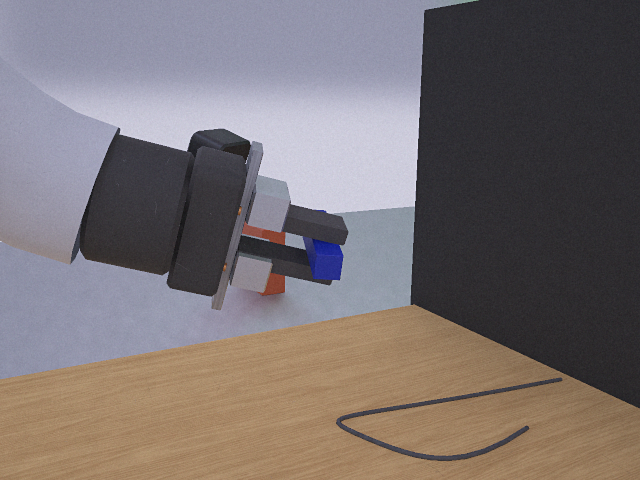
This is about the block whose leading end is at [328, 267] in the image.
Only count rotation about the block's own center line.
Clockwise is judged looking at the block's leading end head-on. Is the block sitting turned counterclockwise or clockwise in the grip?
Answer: Counterclockwise
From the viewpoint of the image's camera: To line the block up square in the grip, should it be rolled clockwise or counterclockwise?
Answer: Clockwise
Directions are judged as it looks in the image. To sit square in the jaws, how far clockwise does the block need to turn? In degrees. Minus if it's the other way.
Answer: 10
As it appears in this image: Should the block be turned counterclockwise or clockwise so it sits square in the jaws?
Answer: Clockwise
